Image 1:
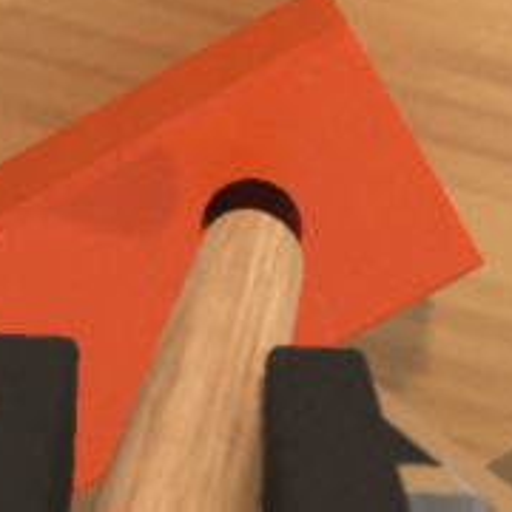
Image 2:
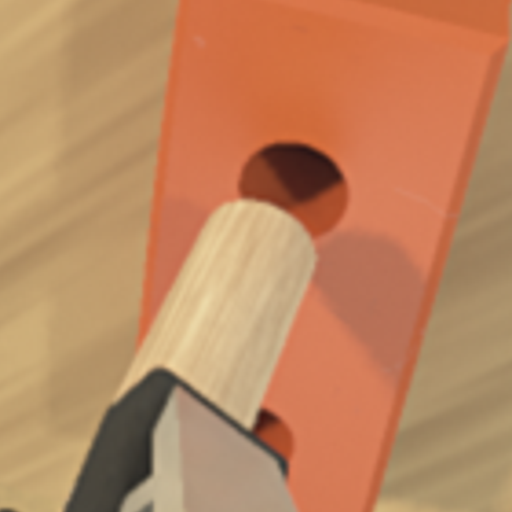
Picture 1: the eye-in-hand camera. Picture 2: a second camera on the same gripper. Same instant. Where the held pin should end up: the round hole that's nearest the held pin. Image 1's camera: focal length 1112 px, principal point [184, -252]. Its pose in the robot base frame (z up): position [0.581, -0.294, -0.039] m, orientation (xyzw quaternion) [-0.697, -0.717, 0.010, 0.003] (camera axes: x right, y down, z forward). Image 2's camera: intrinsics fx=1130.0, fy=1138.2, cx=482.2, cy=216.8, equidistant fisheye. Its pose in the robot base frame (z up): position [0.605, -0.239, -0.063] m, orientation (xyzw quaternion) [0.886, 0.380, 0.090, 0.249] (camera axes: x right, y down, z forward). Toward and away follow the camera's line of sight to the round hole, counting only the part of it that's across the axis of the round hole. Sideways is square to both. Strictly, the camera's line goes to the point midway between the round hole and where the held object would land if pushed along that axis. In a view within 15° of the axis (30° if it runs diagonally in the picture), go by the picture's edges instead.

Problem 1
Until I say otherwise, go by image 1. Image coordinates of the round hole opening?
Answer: [251, 229]
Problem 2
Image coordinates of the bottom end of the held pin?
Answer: [250, 263]
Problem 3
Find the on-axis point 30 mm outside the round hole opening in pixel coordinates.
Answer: [272, 403]
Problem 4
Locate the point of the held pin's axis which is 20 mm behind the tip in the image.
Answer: [214, 385]
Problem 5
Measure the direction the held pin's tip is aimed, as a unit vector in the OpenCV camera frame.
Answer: [0.19, 0.01, 0.98]
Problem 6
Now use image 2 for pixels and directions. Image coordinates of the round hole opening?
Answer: [293, 192]
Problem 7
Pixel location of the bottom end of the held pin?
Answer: [259, 247]
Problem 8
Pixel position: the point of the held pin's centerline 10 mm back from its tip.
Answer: [220, 332]
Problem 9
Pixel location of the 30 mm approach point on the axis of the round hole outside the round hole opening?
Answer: [218, 413]
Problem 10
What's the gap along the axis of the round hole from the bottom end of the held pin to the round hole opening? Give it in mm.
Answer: 10 mm
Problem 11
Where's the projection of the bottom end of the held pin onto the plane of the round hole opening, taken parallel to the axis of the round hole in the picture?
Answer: [280, 189]
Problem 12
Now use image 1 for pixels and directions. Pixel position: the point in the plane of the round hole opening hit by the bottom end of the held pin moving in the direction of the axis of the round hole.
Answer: [245, 219]
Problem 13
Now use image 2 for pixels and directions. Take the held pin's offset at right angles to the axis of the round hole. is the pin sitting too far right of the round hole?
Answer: no
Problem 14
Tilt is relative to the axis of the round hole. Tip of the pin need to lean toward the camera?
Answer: No
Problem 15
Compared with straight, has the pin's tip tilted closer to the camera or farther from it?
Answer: Closer to the camera.
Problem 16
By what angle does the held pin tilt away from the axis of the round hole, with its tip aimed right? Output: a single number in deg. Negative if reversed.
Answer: 4
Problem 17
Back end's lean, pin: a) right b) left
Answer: b
